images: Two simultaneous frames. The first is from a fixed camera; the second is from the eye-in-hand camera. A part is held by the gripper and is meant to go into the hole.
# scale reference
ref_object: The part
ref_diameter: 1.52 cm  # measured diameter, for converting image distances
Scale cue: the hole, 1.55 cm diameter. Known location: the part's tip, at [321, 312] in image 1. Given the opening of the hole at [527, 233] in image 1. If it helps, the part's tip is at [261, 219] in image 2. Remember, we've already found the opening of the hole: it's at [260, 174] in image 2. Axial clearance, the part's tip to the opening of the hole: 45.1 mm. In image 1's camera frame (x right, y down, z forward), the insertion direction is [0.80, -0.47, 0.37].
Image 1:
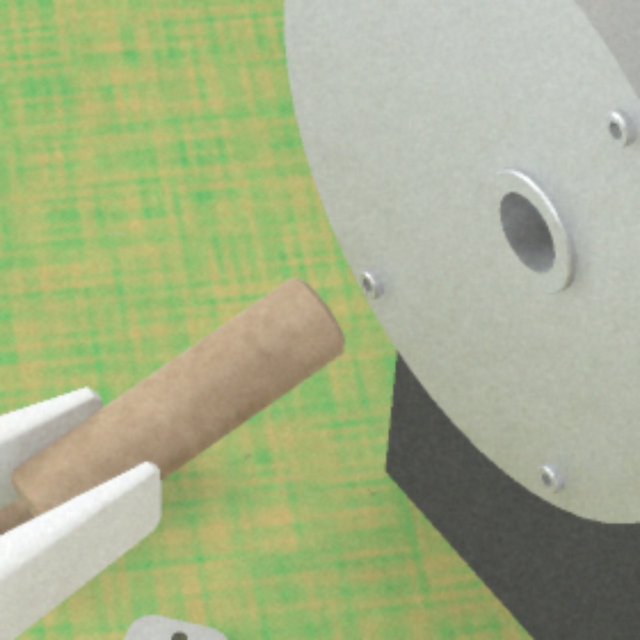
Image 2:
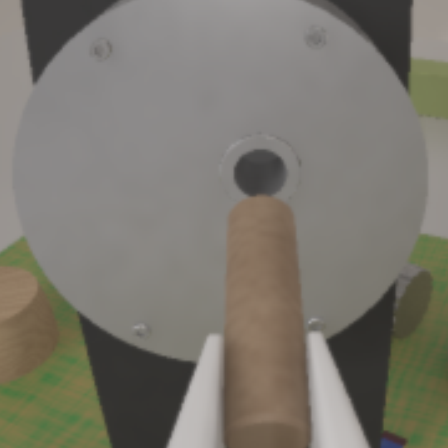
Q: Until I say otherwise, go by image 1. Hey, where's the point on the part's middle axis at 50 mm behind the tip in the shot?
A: [74, 484]
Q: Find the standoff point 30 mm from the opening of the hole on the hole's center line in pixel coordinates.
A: [390, 305]
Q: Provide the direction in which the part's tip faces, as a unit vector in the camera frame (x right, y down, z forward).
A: [0.80, -0.58, 0.18]
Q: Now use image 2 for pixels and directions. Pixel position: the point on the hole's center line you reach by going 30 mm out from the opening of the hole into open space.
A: [261, 221]
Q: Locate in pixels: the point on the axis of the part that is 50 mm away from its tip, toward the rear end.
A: [266, 404]
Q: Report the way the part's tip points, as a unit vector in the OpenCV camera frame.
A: [-0.03, -0.72, 0.69]
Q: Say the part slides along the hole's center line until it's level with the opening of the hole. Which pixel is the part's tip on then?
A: [260, 147]
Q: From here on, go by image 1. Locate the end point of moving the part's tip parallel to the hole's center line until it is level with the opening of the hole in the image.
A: [533, 201]
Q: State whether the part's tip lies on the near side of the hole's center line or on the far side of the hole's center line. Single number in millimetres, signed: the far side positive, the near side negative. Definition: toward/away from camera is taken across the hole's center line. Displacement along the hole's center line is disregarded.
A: -7
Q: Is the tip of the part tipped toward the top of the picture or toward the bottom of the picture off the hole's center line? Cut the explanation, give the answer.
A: Up
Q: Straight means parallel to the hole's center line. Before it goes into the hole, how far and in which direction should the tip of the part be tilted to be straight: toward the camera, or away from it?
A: 10° away from the camera
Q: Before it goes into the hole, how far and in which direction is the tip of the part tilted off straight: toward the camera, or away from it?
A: 10° toward the camera
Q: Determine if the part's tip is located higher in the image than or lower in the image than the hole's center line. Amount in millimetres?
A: Higher, 4 mm
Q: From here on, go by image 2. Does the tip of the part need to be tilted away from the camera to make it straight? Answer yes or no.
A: yes
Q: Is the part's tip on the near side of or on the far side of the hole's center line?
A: Near side
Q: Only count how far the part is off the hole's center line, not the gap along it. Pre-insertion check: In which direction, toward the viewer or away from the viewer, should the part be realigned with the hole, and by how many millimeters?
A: Away from the viewer, 8 mm
